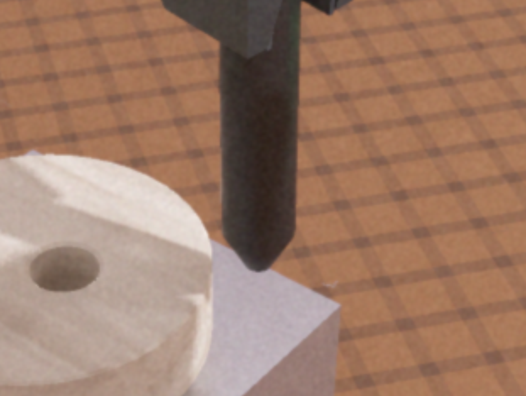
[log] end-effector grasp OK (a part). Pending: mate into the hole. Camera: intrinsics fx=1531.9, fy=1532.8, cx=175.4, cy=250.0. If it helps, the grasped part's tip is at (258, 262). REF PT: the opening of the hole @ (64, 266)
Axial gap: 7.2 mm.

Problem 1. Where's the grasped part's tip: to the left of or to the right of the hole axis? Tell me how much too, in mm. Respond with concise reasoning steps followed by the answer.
Bottom at (258, 262), hole at (64, 266)
Gap along the axis ≈ 7.2 mm
Pushed straight in, it lands at (257, 296)
Its miss has a component of 192.2 px to the right
Scale that way ≈ 6.06 px/mm
Offset = 192.2 / 6.06 = 31.7 mm
Answer: Right, 31.7 mm
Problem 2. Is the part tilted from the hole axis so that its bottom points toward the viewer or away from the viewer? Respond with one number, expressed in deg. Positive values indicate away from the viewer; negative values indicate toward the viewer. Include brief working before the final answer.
If it were straight, the part would be seen about 50° from end-on
It's seen about 49° from end-on
Its top leans 50 - 49 = 1° toward the viewer, so its bottom points away from the viewer
Answer: 1
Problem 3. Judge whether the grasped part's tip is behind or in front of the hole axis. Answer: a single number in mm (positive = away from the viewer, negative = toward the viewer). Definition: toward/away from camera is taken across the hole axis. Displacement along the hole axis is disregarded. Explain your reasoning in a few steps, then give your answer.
Bottom at (258, 262), hole at (64, 266)
Gap along the axis ≈ 7.2 mm
Pushed straight in, it lands at (257, 296)
Its miss has a component of 35.2 px toward the viewer
Scale that way ≈ 3.97 px/mm
Offset = 35.2 / 3.97 = 8.9 mm
Answer: -8.9
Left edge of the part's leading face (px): (244, 263)
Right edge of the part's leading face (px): (272, 262)
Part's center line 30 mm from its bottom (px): (259, 109)
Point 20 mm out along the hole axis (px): (57, 169)
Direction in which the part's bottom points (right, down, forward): [0.03, 0.76, 0.65]
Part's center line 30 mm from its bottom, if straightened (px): (263, 107)
